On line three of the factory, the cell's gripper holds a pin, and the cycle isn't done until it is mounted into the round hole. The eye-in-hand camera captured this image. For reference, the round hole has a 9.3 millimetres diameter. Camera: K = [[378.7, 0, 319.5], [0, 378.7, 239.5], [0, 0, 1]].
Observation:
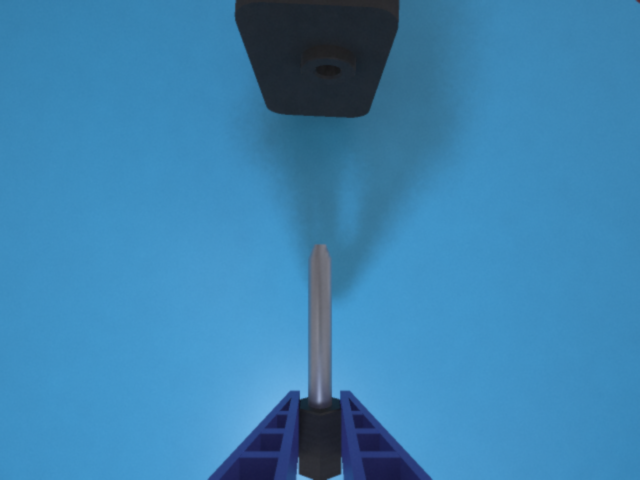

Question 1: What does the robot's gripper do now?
Tilt the pin's rear end 3° left and 2° toward the camera, pivoting on its leading end. Then slide it straight in.
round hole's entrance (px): (328, 72)
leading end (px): (319, 244)
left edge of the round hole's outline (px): (315, 71)
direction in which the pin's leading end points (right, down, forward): [0.00, -1.00, 0.00]
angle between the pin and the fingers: 90°
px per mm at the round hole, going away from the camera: 1.3
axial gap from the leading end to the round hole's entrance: 63.0 mm
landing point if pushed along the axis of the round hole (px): (328, 72)
